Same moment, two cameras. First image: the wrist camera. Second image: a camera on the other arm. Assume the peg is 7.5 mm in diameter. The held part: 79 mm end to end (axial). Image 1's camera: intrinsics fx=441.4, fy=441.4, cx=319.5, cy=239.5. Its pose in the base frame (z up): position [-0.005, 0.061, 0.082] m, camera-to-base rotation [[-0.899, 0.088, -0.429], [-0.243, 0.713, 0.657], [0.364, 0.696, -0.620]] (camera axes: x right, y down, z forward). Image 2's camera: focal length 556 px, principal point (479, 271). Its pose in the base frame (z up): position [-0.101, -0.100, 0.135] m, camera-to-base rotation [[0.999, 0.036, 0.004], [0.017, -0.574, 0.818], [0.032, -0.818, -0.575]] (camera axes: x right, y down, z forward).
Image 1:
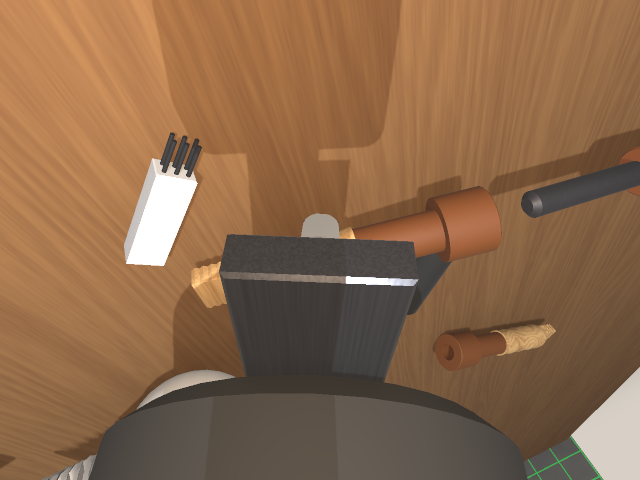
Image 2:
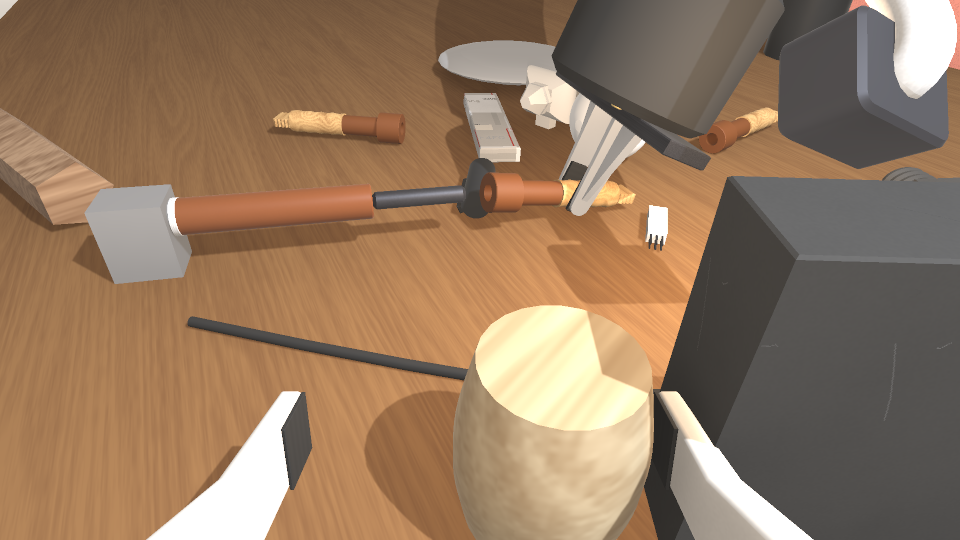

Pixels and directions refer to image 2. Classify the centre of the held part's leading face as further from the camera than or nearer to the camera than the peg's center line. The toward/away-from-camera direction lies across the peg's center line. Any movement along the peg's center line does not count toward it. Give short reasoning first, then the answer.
Image 2: leading end at (487, 192), peg at (465, 193)
Image 1: leading end at (486, 218), peg at (527, 205)
Let g be the gap along the axis, d the offset away from image 2's camera, and s the offset downward in image 2
s ≈ 0.4 mm
In image 2 it looks 10.2 mm out along the axis: 0.98 g - 0.2 d = 10.2
In image 1 it looks 10.4 mm out along the axis: 0.77 g + 0.63 d + 0.09 s = 10.4
Solving: g = 11.0 mm, d = 3.0 mm
Answer: further

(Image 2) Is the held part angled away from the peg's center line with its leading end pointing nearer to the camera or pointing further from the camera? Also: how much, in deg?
13° nearer

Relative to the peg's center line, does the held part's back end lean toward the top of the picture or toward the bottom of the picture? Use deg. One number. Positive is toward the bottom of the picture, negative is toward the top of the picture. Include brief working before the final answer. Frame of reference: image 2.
Leading end at (487, 192)
50 mm back along its center line: (579, 193)
If it were straight, that would be at (591, 184)
The difference has a component of 8.5 px toward the bottom of the picture
At about 2.12 px/mm, that's 8.5 / 2.12 = 4.0 mm
Its back end leans asin(4.0 / 50) = 5° that way, so its leading end points toward the top of the picture
Answer: 5
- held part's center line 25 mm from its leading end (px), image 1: (396, 240)
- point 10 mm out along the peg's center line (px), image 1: (496, 215)
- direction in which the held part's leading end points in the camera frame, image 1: [0.97, -0.24, 0.02]
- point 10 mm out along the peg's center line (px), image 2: (487, 191)
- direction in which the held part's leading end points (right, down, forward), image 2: [-0.90, 0.05, -0.43]
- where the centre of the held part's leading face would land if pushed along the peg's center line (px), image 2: (463, 194)
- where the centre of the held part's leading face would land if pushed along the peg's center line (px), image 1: (519, 208)
